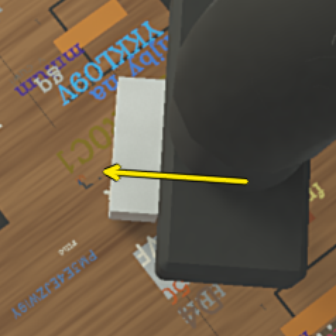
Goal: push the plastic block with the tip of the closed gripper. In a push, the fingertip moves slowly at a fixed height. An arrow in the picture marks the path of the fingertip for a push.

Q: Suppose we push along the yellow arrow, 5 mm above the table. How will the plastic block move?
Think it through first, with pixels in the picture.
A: The push goes from [245, 181] to [106, 171].
In the picture, it goes mostly left.
The center of mass is at [137, 149].
The push's line passes below the center of mass.
Pushing left, below the center of mass, turns it clockwise.
Answer: It slides, and turns clockwise by about 45° (seen from above).
